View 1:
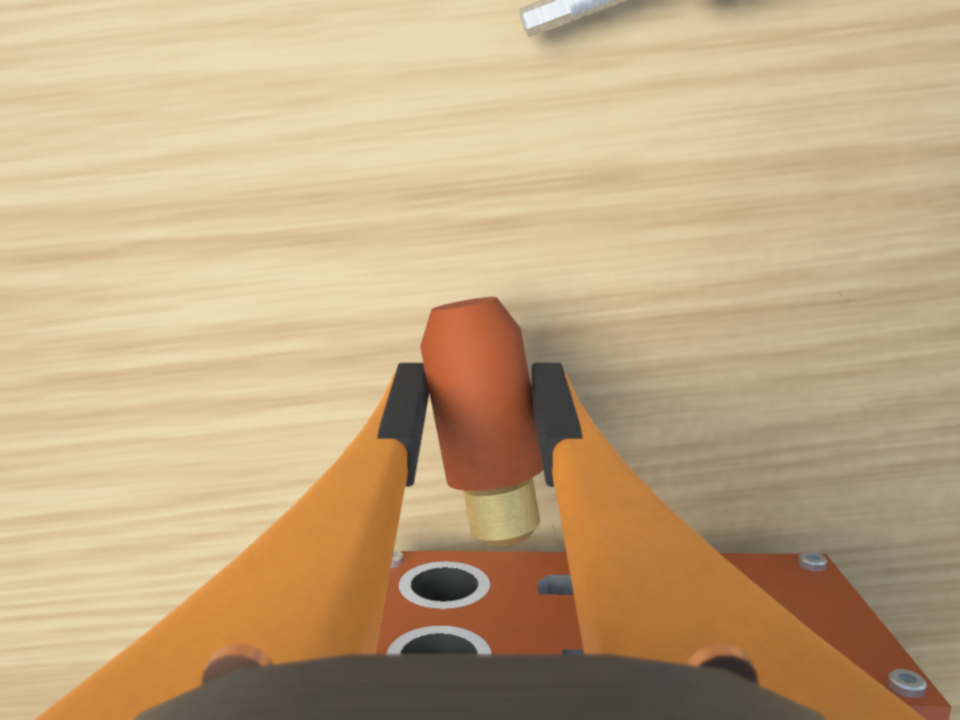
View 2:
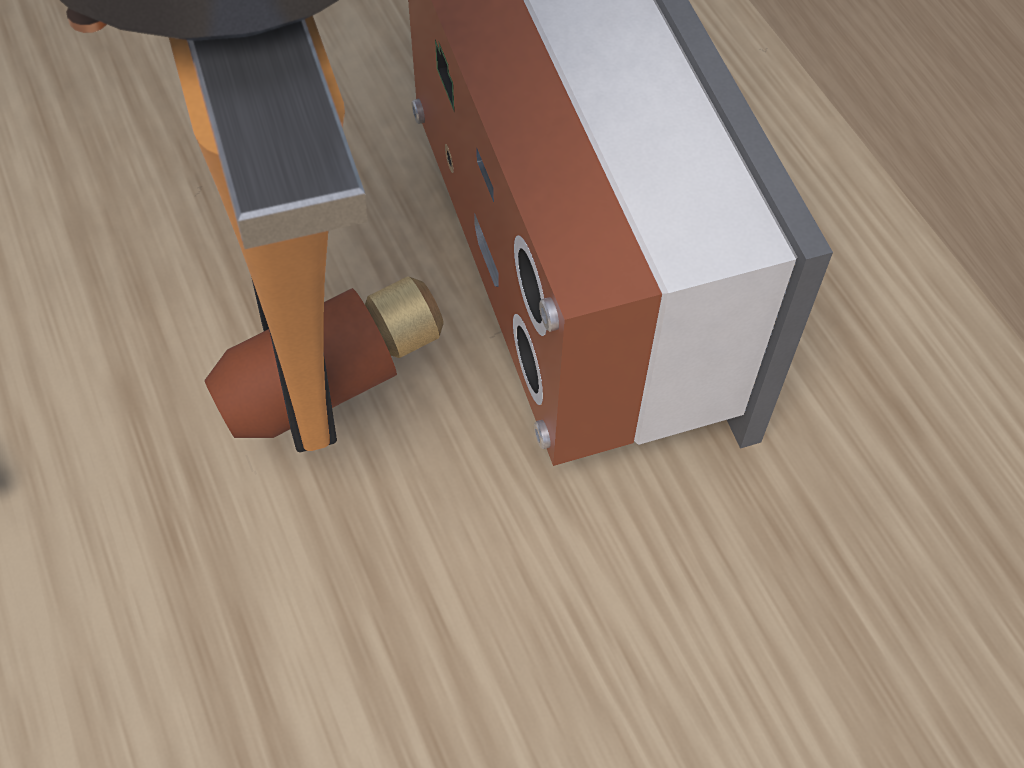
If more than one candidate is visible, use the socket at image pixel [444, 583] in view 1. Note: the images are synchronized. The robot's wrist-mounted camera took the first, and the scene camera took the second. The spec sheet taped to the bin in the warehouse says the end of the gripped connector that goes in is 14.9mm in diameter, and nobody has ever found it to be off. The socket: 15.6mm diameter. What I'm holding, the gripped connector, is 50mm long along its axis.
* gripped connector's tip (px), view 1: [507, 535]
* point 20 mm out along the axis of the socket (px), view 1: [444, 502]
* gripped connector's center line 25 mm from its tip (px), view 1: [486, 422]
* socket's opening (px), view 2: [527, 359]
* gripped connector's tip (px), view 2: [432, 302]
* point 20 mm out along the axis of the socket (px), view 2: [440, 383]
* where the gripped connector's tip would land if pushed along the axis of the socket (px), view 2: [508, 283]
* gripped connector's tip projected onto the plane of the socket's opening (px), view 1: [506, 609]

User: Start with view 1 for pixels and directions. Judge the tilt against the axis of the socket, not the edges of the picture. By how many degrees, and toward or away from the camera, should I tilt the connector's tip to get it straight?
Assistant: 5 degrees, away from the camera.

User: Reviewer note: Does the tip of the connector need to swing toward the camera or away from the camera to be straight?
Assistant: The tip needs to swing 5° away from the camera.

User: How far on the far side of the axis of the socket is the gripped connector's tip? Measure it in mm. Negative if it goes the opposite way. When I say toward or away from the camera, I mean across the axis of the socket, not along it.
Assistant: -10.4

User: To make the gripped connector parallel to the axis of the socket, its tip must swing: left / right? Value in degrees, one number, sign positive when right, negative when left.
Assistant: -11

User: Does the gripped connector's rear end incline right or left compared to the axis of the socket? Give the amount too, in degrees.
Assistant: 11° left
